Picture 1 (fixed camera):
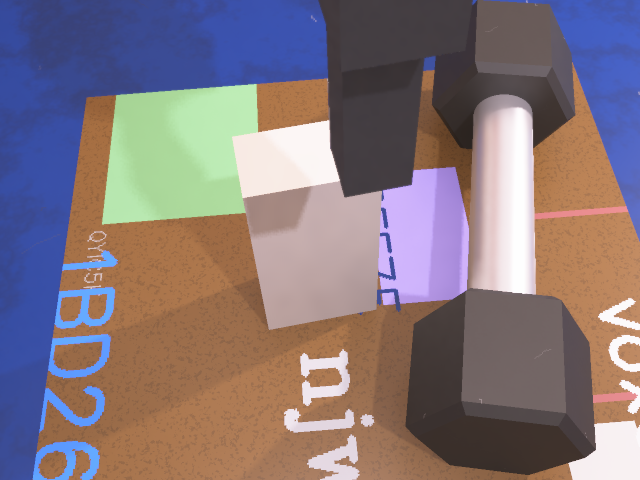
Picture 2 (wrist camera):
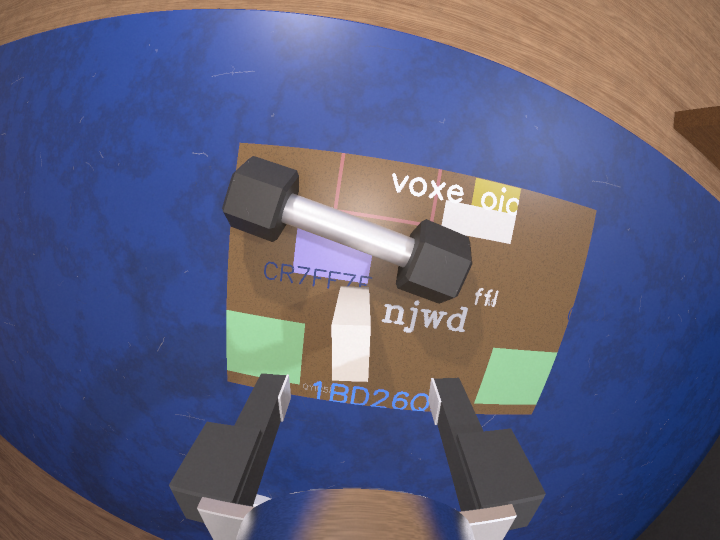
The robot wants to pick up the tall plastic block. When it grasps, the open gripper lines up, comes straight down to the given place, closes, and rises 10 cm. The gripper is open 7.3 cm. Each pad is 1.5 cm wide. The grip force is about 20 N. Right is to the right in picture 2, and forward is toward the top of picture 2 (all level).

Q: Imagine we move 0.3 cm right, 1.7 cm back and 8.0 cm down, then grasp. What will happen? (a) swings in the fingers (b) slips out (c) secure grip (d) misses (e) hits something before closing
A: c
